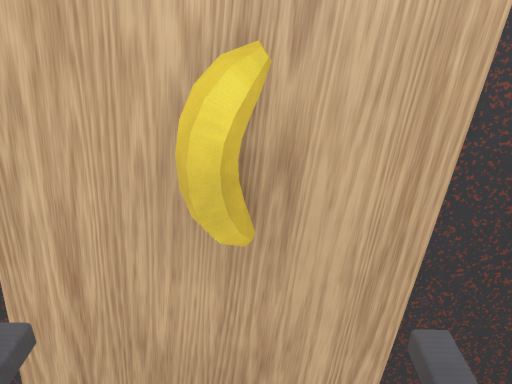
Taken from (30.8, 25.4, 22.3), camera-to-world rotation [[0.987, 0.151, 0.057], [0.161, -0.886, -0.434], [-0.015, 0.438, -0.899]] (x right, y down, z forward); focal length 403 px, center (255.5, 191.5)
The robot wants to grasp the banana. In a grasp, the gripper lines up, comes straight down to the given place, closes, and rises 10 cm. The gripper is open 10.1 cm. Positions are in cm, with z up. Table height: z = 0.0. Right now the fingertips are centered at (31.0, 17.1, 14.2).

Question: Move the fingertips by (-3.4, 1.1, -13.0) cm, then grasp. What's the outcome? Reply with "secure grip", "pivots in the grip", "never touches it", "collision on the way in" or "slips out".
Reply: secure grip

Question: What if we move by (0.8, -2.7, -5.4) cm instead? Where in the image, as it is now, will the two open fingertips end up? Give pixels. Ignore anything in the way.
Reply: (124, 285) and (364, 289)

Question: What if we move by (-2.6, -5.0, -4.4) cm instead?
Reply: (34, 333) and (275, 337)

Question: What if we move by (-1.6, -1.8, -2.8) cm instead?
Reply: (33, 304) and (322, 309)

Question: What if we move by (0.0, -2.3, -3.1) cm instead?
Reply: (82, 314) and (359, 319)

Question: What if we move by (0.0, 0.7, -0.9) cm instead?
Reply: (48, 291) and (406, 297)

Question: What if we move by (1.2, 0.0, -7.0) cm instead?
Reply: (146, 213) and (383, 217)
